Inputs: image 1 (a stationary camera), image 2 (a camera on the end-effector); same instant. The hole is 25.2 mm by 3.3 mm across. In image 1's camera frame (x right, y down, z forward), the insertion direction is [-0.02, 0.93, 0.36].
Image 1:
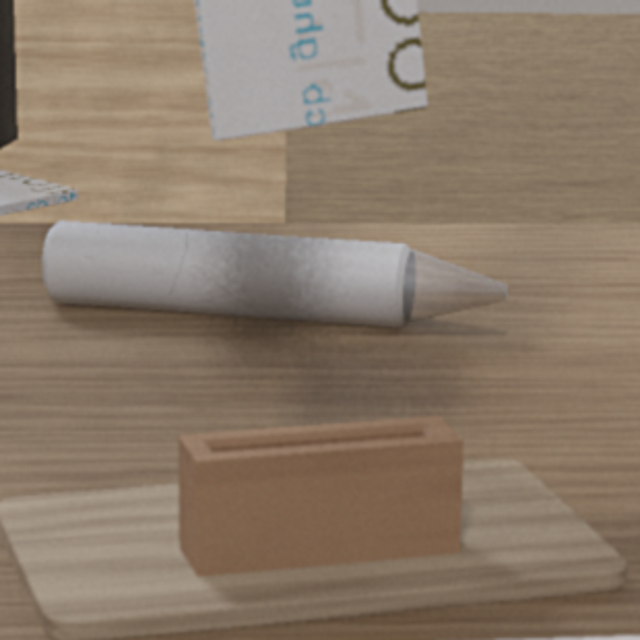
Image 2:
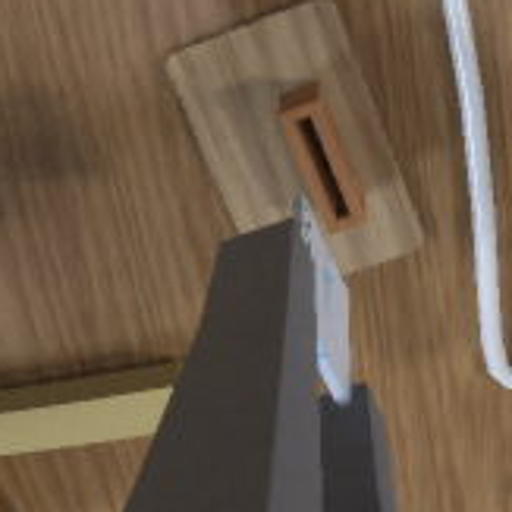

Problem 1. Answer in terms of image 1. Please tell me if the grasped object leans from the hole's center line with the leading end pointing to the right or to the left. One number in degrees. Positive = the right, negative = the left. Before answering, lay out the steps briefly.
Leading end at (320, 123)
10 mm back along its center line: (310, 31)
If it were straight, that would be at (321, 31)
The difference has a component of 11.4 px to the left
At about 9.26 px/mm, that's 11.4 / 9.26 = 1.2 mm
Its back end leans asin(1.2 / 10) = 7° that way, so its leading end points to the right
=> 7
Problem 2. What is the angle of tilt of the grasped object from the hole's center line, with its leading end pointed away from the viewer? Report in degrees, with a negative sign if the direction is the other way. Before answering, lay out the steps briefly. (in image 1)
If it were straight, the grasped object would be seen about 79° from end-on
It's seen about 80° from end-on
Its back end leans 80 - 79 = 1° away from the viewer, so its leading end points toward the viewer
=> -1
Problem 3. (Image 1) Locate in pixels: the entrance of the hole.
(321, 437)
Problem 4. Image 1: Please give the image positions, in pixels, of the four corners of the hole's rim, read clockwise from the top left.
(209, 441), (422, 425), (430, 434), (216, 450)
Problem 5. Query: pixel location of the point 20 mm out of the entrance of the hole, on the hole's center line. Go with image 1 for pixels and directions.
(322, 266)
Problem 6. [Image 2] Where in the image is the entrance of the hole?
(323, 169)
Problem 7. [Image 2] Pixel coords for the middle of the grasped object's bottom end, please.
(321, 246)
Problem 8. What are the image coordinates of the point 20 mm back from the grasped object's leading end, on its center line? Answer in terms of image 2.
(320, 311)
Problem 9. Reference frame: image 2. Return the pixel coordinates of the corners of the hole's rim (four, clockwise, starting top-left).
(296, 122), (310, 117), (350, 215), (336, 219)
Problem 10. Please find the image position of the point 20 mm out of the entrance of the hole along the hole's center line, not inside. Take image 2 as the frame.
(324, 208)
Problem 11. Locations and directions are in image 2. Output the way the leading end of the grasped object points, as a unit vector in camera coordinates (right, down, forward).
[0.04, -0.37, 0.93]
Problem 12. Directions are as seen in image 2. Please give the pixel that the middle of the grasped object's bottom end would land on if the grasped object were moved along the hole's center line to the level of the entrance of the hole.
(320, 171)
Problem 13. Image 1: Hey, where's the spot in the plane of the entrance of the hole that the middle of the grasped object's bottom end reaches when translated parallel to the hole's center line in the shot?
(317, 435)
